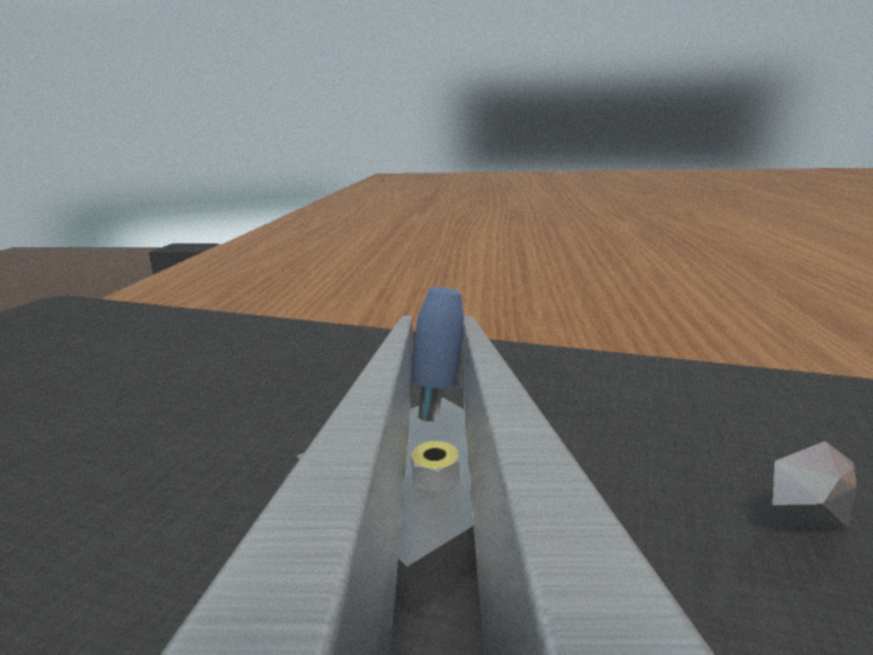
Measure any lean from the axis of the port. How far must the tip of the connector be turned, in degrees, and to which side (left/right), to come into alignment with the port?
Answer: 9 degrees, right
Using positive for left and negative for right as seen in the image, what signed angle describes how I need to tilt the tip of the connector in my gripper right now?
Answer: -9°
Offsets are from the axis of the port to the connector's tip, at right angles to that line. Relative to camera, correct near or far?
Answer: Near
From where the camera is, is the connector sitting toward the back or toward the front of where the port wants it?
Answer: back
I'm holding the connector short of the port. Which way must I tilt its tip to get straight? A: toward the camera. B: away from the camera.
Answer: B
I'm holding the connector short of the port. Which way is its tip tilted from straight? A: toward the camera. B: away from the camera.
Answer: A
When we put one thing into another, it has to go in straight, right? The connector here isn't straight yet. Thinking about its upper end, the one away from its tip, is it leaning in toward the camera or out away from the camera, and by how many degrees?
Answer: Out away from the camera, 6 degrees.
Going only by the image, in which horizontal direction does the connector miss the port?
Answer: Leftward
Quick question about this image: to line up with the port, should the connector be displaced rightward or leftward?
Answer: It should be displaced rightward.
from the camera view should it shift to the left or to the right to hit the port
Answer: to the right
